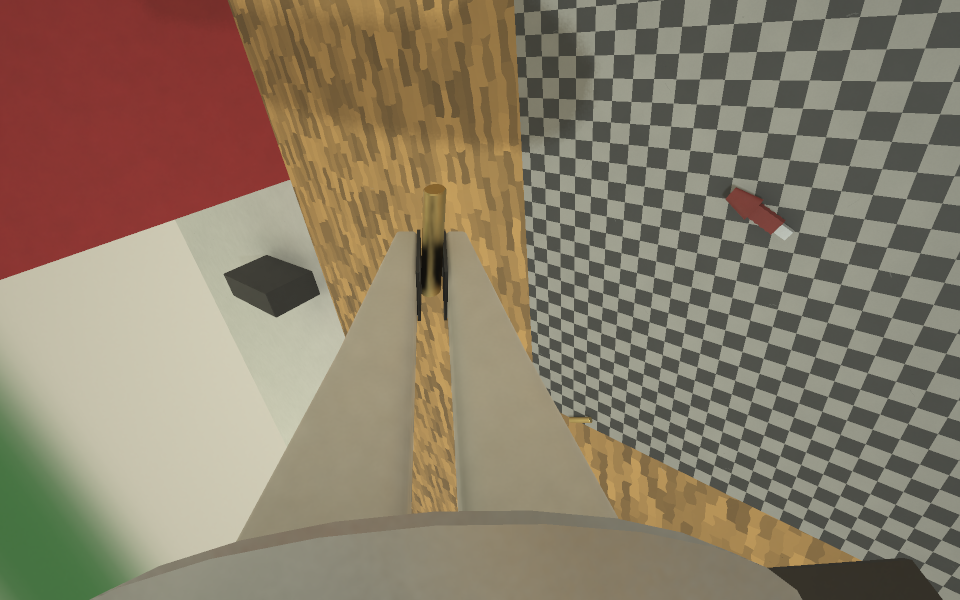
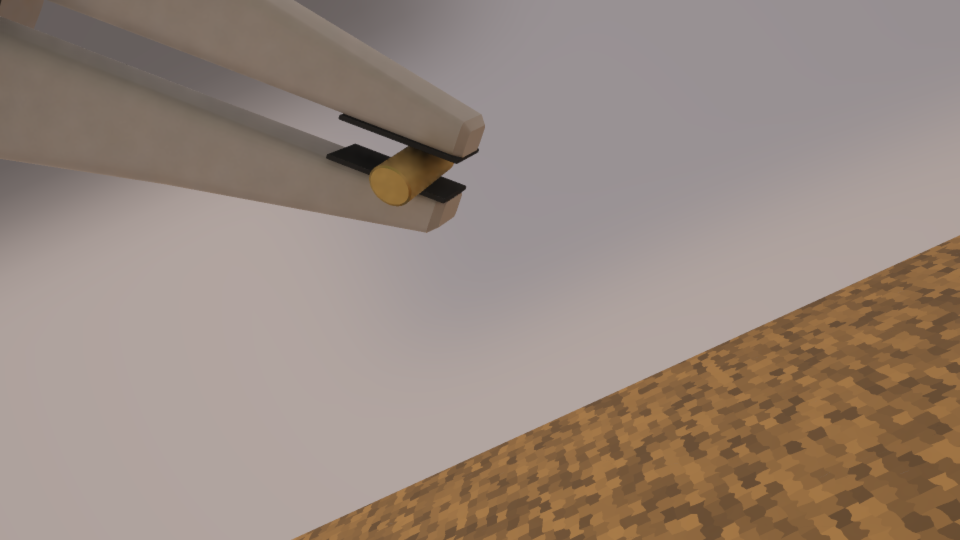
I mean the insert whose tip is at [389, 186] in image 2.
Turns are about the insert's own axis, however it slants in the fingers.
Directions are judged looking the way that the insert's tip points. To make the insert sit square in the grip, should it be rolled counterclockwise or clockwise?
clockwise
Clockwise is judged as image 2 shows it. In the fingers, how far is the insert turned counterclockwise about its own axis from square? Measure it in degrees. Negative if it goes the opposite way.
-21
